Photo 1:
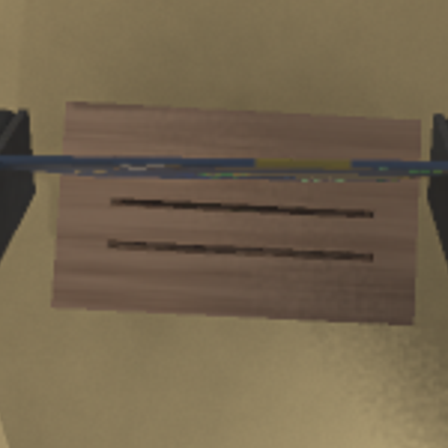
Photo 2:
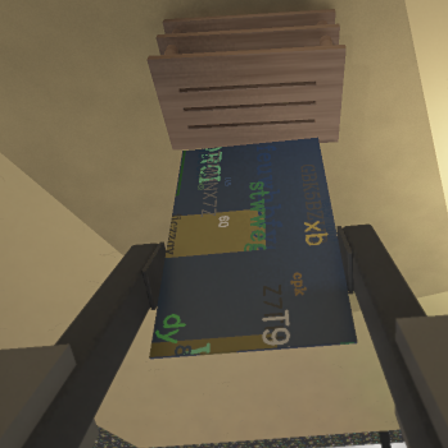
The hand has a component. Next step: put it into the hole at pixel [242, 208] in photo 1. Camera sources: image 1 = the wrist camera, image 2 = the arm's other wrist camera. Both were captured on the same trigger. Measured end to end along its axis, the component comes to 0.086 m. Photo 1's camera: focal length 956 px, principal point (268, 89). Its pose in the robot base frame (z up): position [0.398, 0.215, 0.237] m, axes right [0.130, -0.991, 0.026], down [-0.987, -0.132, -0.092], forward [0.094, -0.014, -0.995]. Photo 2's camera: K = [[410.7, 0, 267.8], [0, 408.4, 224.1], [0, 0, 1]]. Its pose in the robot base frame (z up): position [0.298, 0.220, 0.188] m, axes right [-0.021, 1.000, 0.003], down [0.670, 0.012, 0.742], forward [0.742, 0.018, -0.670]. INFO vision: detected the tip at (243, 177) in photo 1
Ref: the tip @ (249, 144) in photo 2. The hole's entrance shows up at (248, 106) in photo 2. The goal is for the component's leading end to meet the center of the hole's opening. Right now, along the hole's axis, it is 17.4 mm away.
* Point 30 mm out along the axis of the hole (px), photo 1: (242, 213)
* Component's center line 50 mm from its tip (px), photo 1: (231, 170)
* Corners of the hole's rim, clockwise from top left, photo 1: (115, 198), (369, 211), (369, 218), (115, 205)
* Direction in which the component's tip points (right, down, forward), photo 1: [0.01, 0.11, 0.99]
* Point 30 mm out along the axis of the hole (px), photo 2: (246, 151)
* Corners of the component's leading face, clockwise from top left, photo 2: (185, 150), (314, 137), (314, 139), (186, 152)
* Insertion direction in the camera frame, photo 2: [0.00, -0.74, 0.67]
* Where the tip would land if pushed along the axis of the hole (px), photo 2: (251, 119)
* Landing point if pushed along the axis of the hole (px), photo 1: (243, 177)
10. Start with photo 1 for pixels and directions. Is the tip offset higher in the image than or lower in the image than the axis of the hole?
Higher
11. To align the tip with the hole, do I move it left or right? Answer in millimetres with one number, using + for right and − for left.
0.0
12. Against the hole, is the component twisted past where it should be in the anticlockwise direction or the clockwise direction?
anticlockwise
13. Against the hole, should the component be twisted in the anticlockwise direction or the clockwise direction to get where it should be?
clockwise
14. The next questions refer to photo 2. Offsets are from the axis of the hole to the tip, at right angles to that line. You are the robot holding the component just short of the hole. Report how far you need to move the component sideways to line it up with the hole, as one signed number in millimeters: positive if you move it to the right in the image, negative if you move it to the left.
-1.1 mm
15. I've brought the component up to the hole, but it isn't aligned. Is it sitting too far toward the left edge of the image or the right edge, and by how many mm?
The right edge, 1.1 mm
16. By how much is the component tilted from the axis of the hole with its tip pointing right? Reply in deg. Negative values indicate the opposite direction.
-2
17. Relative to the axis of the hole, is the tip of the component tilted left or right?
Left
